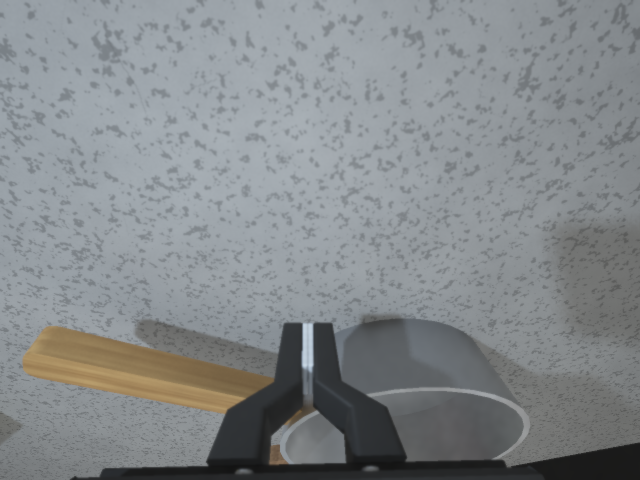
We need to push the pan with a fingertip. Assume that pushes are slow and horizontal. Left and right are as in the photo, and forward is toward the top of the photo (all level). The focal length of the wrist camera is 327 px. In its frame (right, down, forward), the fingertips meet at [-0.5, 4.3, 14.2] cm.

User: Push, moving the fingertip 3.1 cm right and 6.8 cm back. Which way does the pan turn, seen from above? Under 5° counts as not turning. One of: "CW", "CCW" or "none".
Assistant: none

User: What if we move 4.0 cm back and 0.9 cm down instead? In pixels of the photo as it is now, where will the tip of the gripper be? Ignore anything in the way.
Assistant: [309, 368]
